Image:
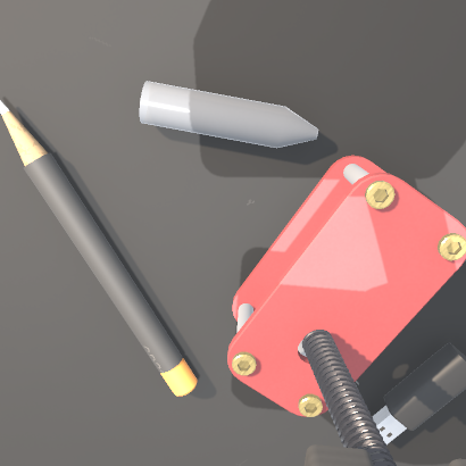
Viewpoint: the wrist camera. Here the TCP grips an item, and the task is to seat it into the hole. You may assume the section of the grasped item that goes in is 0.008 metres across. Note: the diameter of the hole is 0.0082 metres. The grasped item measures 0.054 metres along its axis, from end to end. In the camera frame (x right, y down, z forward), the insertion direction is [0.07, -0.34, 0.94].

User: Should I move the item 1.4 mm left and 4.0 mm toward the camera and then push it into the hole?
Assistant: Not yet. That move goes the wrong way. Tilt the item's tail end 7 deg left and 15 deg toward the camera, pivoting on its tip. Shift the item 1.4 mm left and 4.0 mm away from the camera. Then guide it straight in.
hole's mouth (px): (313, 350)
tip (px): (316, 340)
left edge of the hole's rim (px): (297, 353)
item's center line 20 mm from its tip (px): (343, 399)
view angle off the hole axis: 29 deg
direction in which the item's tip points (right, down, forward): [-0.12, -0.52, 0.84]
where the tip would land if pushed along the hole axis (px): (315, 335)
